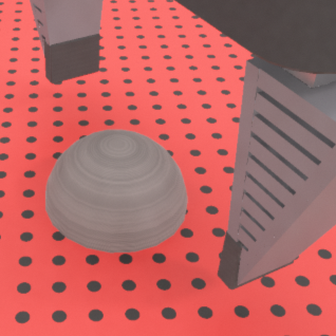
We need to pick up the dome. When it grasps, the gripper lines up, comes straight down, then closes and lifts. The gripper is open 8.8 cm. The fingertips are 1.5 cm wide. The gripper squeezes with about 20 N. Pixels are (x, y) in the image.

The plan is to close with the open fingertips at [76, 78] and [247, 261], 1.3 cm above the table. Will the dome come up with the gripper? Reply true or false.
false
